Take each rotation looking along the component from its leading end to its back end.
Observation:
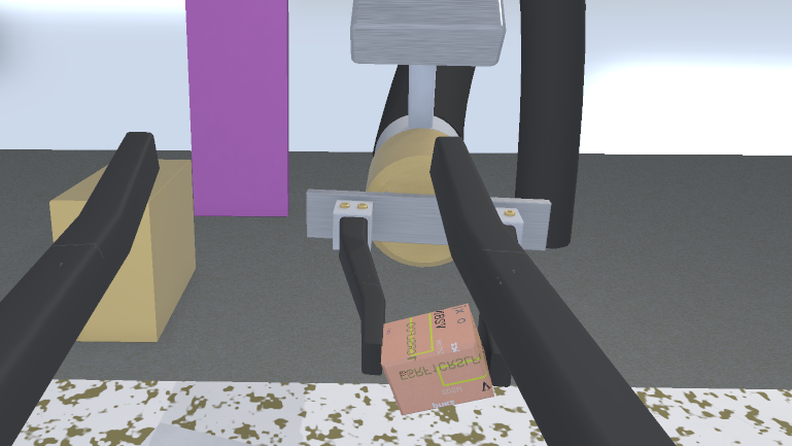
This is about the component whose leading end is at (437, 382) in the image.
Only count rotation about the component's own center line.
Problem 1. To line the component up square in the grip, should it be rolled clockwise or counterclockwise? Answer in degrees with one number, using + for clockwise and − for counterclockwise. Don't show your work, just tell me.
20.7
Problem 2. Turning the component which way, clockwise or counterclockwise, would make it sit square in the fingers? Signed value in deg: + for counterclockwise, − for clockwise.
-20.7
